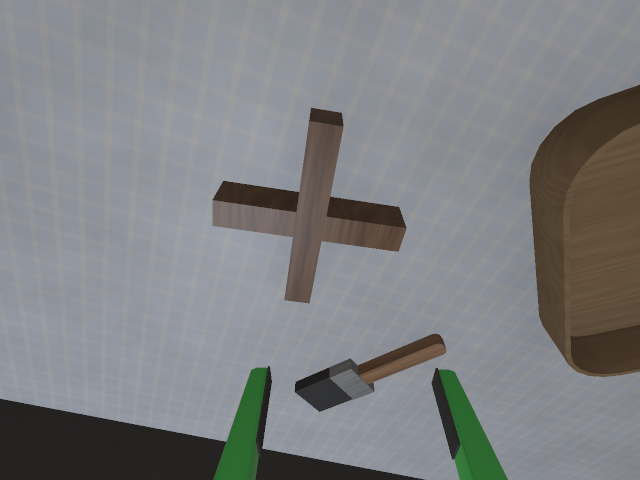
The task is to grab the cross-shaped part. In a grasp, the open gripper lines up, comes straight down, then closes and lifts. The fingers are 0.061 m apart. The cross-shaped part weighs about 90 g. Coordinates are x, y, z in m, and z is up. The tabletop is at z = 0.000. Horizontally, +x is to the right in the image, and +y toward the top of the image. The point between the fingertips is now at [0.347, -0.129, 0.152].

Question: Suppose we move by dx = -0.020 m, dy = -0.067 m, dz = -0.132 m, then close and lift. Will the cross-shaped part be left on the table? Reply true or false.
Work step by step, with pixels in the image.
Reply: Open fingertips: [273, 281] and [351, 281]
Their height above the table: 0.021 m
Way in: clear.
The fingers overlap it by 0.009 m from their tips.
Width at the pads: 0.020 m
Once gripped, the pads press on it head-on.
Weight: about 90 g
Center of mass: [310, 216], 0.057 m horizontally from the middle of where it's gripped
The pads can hold that.
Answer: false

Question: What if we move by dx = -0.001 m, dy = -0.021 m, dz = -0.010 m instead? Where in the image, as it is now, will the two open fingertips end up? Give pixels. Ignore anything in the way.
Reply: [274, 384] and [415, 385]
